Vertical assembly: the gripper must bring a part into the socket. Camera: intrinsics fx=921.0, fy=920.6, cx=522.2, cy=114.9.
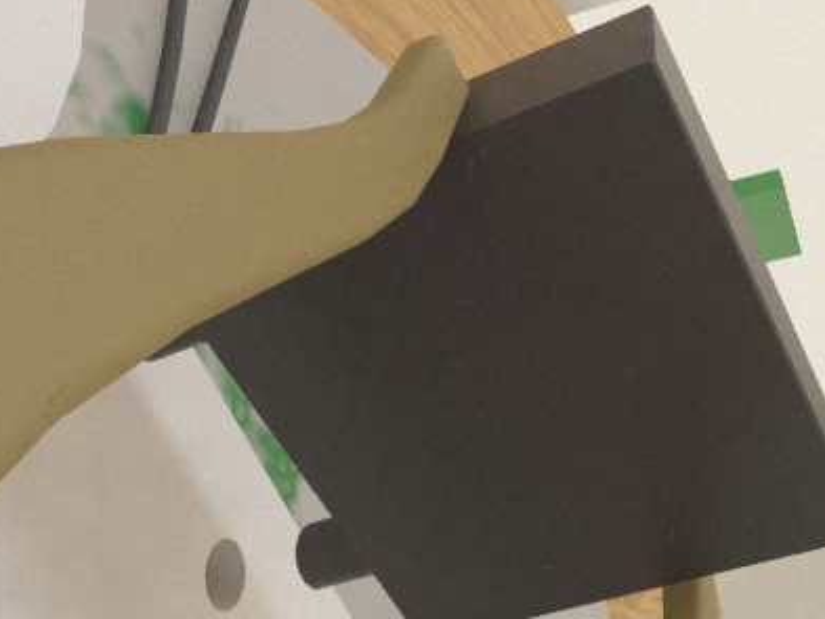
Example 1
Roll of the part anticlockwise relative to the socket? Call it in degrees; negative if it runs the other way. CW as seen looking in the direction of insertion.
0
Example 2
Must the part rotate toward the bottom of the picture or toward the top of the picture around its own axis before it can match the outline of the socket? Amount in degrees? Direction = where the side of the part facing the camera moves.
0 degrees
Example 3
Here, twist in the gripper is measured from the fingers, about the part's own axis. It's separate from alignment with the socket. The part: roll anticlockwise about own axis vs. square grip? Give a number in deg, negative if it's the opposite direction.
0
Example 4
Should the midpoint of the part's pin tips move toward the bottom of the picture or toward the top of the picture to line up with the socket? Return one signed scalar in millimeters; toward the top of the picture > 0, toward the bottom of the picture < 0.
-0.4
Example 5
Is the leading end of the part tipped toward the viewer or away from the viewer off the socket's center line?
Away
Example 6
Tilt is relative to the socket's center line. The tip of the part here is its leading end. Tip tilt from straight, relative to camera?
3° away from the camera.
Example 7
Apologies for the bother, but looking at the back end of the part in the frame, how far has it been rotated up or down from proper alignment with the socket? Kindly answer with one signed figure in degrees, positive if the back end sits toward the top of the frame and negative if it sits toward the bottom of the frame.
+5°
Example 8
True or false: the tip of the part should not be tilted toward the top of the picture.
False
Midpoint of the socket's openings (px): (157, 467)
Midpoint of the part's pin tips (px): (231, 449)
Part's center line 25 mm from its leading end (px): (395, 395)
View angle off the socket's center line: 52 degrees
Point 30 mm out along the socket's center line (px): (357, 426)
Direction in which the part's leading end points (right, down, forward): [-0.89, 0.36, 0.27]
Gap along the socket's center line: 11.6 mm
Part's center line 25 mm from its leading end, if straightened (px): (404, 414)
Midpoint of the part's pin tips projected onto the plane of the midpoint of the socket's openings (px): (156, 464)
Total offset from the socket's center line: 0.4 mm
